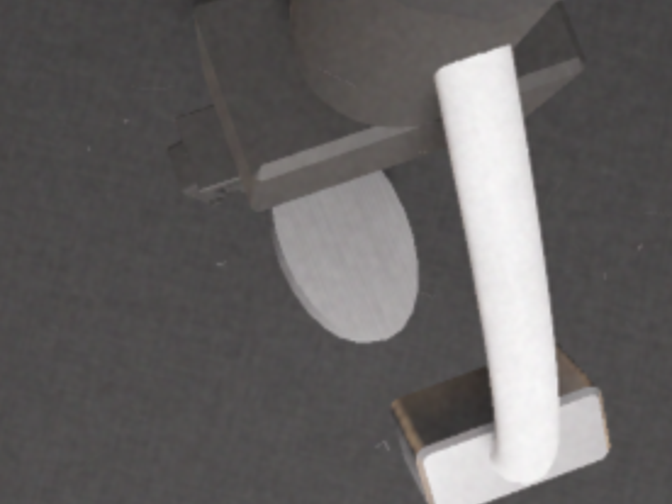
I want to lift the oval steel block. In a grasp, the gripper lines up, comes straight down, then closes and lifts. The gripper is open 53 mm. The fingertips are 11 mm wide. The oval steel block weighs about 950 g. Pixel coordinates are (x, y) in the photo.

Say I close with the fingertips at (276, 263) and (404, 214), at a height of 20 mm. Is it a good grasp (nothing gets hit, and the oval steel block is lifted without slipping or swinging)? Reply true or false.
true
